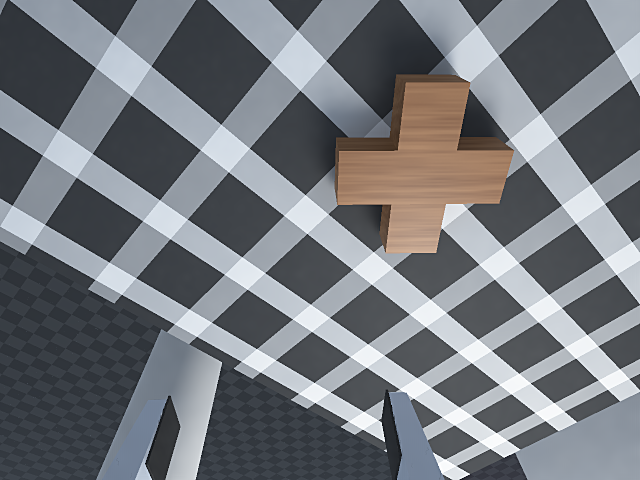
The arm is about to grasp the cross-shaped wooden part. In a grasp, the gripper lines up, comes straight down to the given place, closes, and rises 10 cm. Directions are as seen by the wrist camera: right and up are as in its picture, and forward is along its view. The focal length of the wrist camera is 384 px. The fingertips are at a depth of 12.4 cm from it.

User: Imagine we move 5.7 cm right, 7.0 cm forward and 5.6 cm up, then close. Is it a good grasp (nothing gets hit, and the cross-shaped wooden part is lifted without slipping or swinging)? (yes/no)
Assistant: yes
